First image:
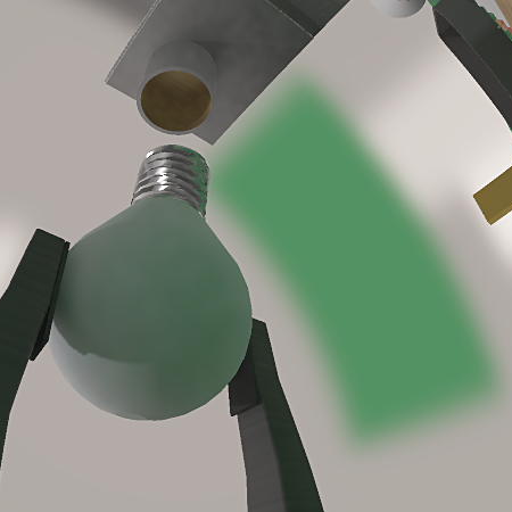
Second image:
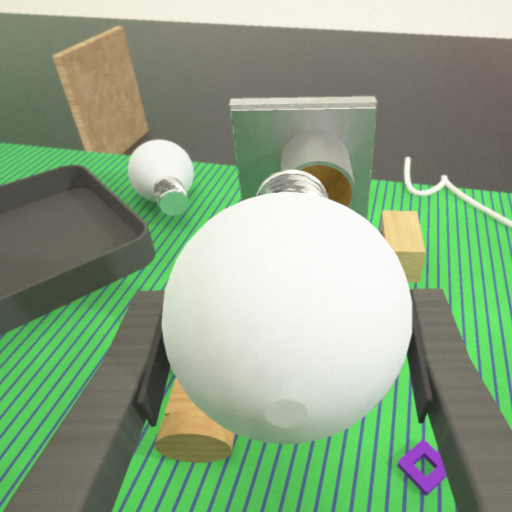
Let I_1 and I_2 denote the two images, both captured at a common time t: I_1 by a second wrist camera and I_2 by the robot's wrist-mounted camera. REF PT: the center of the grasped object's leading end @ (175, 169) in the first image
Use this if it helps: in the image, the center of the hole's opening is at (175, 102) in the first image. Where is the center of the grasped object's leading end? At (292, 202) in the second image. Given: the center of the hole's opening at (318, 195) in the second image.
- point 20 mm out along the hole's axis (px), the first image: (170, 129)
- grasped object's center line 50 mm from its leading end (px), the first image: (153, 287)
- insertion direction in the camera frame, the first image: [0.07, -0.76, 0.65]
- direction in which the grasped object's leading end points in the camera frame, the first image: [0.12, -0.81, 0.57]
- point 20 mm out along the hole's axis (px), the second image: (320, 224)
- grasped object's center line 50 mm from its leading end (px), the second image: (290, 289)
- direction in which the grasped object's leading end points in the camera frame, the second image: [-0.04, -0.55, 0.84]
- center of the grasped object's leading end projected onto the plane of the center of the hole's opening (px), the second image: (292, 170)
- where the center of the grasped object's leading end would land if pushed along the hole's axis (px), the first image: (180, 135)
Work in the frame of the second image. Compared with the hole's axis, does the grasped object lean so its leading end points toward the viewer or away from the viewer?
away
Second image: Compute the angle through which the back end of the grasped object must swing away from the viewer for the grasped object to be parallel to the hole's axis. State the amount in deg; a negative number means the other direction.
+6
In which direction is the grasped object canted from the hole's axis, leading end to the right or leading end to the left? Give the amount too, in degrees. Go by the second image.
right, 1°
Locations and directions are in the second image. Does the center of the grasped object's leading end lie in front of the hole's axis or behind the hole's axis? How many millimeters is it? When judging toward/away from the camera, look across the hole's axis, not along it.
in front, 12 mm
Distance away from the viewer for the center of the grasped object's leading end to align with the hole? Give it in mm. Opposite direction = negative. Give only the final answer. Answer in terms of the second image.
+12
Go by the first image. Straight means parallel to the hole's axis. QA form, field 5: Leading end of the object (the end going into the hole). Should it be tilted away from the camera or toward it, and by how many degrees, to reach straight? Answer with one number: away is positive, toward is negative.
6°
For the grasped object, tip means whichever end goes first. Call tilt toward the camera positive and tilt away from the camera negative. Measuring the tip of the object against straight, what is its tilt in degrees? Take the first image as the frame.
+6°
